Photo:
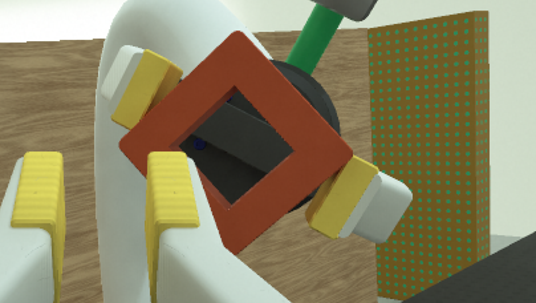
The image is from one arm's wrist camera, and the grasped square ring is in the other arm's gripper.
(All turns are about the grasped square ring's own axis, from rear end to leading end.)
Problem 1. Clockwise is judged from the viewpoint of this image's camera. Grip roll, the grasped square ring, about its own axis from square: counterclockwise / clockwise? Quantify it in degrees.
Clockwise, 19 deg
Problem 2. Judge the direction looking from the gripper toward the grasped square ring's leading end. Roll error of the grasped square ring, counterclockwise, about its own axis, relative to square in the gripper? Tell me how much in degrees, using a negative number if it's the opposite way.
19
